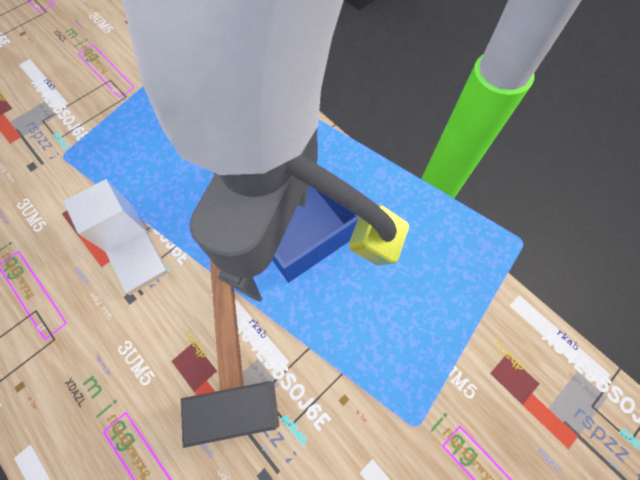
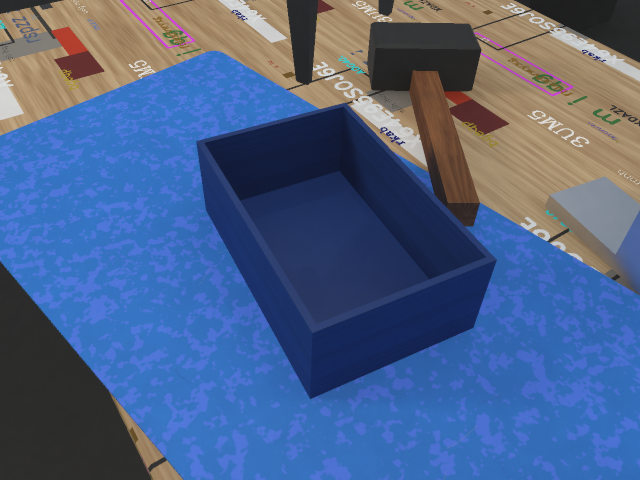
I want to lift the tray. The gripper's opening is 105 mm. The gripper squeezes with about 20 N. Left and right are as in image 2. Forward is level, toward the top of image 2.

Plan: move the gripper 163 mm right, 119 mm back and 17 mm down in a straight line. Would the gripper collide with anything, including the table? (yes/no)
no
